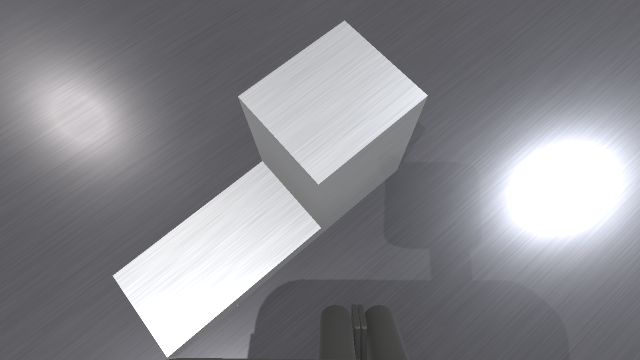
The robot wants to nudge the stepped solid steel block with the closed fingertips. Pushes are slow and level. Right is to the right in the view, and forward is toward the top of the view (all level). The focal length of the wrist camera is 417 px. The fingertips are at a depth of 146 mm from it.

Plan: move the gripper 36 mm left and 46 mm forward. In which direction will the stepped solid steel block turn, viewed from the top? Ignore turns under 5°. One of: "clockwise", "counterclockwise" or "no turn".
clockwise
